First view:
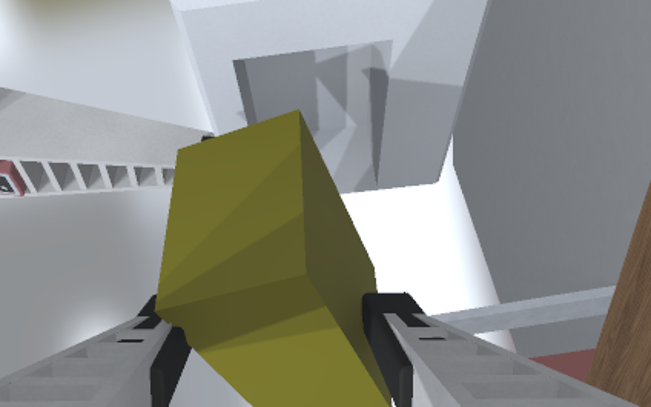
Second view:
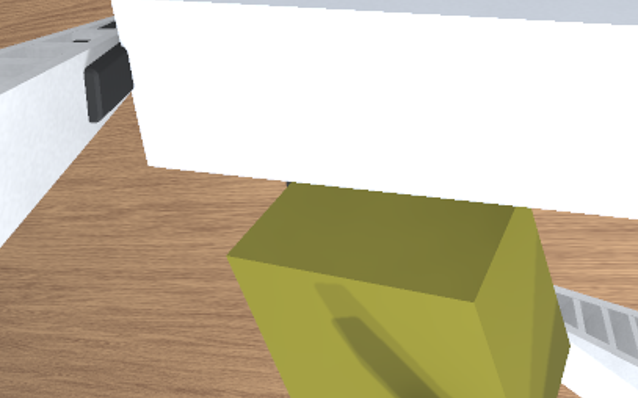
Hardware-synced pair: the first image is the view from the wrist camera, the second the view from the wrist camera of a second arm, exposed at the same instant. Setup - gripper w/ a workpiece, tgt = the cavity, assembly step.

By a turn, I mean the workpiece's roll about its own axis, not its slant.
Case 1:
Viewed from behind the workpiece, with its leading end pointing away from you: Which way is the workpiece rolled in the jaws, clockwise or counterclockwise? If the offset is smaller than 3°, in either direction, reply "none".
counterclockwise

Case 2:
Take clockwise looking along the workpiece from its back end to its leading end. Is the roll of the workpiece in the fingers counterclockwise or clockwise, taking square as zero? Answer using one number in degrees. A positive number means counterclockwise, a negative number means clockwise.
21.8

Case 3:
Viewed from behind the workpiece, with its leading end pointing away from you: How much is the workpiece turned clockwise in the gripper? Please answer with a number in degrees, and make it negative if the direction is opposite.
-21.8
